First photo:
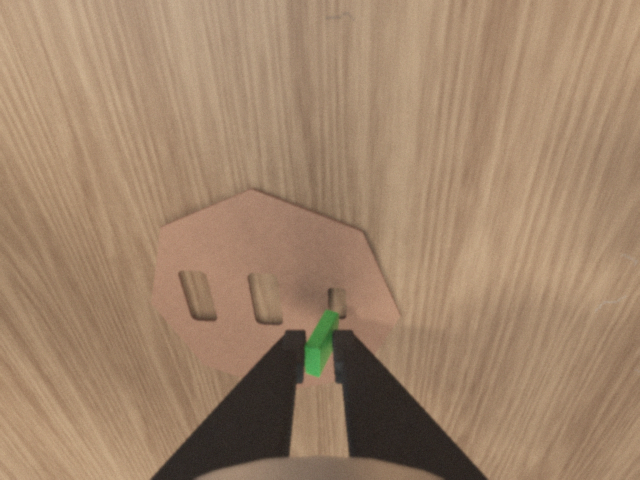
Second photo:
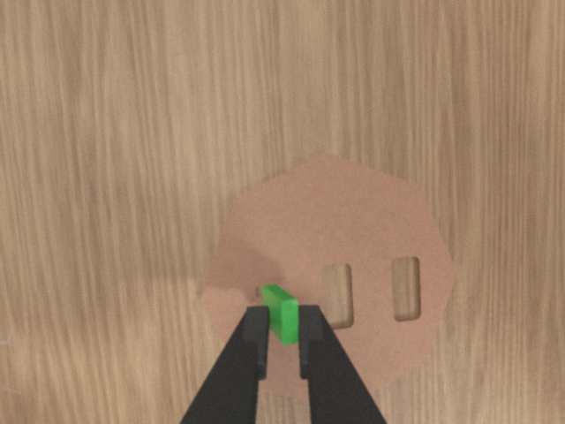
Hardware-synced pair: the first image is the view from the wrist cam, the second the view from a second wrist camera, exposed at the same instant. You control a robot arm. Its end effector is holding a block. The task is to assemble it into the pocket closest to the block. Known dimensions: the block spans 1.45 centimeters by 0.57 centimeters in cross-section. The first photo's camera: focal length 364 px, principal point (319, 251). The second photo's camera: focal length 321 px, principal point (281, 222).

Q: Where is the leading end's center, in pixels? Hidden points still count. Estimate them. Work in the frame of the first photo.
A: (332, 324)
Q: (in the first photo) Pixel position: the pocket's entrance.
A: (337, 304)
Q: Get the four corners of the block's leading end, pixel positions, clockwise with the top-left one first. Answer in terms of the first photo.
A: (325, 308), (339, 312), (338, 339), (325, 335)
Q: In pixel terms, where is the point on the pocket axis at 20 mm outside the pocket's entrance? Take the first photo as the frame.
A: (332, 340)
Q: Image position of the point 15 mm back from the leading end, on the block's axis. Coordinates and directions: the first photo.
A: (317, 352)
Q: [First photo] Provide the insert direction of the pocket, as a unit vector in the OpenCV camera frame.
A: [0.13, -0.53, 0.84]
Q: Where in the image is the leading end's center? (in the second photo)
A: (270, 303)
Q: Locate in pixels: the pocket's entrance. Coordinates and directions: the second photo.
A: (266, 304)
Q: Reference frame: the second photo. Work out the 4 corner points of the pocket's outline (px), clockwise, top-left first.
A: (255, 286), (273, 284), (276, 323), (258, 325)
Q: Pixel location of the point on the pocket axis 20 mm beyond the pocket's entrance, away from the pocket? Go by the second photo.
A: (269, 324)
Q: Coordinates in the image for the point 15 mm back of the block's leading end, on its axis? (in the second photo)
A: (284, 317)
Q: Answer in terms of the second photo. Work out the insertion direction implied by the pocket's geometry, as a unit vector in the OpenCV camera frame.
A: [-0.11, -0.08, 0.99]
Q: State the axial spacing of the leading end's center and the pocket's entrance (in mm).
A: 8.4
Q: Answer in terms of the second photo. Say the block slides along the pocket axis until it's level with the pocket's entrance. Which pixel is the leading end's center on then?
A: (268, 296)
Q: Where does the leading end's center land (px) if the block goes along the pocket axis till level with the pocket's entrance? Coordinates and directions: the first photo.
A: (334, 310)
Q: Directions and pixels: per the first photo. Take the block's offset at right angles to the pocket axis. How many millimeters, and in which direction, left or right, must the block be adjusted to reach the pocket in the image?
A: 0.8 mm, right
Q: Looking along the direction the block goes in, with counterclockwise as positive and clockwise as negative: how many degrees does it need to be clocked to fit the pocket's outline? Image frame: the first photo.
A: 3°
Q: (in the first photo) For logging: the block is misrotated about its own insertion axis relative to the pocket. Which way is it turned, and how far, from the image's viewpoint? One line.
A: clockwise 3 degrees
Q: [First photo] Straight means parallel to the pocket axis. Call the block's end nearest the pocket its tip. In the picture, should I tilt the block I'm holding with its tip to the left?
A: Yes
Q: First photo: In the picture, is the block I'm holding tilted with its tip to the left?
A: No
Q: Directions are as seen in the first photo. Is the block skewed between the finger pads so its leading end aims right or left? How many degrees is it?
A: 22 degrees right
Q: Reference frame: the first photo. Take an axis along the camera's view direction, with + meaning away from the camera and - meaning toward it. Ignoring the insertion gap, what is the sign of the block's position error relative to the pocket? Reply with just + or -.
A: +
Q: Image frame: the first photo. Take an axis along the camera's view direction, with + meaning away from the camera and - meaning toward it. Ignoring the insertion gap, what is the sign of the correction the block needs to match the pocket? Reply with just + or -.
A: -
